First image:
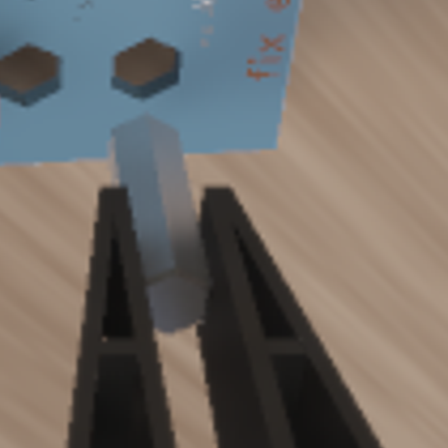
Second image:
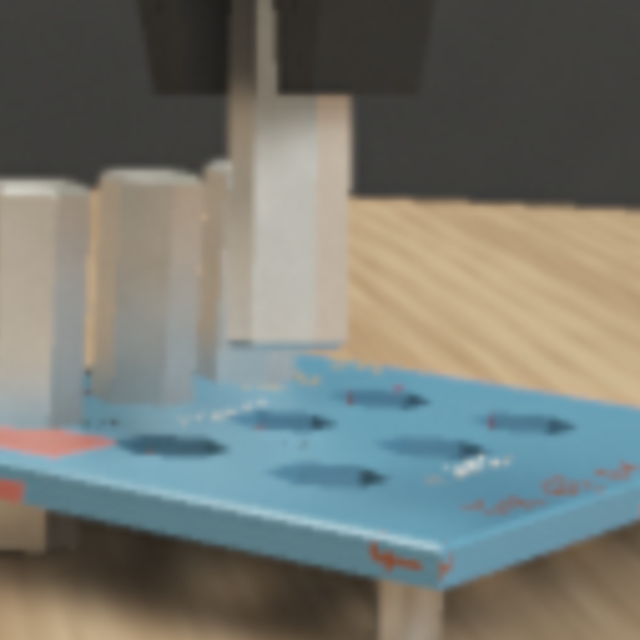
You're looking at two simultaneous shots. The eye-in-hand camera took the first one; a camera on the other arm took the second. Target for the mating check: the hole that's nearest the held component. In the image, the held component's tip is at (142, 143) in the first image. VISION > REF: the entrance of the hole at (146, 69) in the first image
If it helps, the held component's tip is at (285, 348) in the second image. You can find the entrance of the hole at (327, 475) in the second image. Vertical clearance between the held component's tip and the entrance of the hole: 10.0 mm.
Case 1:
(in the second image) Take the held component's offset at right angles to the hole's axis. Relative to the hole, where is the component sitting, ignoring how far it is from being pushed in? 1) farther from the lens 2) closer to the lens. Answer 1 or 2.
2

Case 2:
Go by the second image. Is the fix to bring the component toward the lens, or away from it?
Away from the lens, 1.8 mm.

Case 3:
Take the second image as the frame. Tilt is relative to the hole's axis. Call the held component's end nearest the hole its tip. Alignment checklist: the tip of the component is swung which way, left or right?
right

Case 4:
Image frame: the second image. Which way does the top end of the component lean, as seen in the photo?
Left

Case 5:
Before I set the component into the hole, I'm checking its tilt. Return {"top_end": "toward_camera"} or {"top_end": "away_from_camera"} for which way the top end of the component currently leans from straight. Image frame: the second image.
{"top_end": "away_from_camera"}

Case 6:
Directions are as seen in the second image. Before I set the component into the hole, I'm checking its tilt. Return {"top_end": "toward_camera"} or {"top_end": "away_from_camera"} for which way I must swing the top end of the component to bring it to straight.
{"top_end": "toward_camera"}

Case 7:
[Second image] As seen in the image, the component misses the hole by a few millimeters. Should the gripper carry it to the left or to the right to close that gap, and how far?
To the right, 3.8 mm

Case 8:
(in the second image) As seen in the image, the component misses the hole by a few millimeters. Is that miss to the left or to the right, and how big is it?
To the left, 3.8 mm

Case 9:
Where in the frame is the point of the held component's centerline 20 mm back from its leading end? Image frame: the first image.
(160, 243)

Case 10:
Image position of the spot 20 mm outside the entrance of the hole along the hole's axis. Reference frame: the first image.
(181, 172)

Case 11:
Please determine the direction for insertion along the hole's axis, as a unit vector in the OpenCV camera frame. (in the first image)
[-0.09, -0.60, 0.80]

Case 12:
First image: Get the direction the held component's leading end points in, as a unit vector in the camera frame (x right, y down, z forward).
[0.02, -0.52, 0.86]

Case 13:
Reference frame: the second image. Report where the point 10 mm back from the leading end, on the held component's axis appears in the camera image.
(287, 217)

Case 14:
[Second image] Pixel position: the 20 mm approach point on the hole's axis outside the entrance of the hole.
(342, 218)

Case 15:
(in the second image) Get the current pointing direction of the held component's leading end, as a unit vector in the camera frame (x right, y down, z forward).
[-0.01, 0.99, 0.11]

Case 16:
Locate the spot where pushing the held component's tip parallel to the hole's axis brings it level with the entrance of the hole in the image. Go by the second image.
(278, 477)

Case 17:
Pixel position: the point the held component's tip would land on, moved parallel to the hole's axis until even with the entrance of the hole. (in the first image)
(126, 93)

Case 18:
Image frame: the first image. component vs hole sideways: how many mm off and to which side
3.2 mm, left

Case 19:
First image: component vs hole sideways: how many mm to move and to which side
3.2 mm, right

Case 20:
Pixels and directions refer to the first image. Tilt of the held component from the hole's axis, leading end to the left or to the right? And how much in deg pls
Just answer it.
4.0° right

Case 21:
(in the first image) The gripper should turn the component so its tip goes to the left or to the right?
So the tip goes to the left.
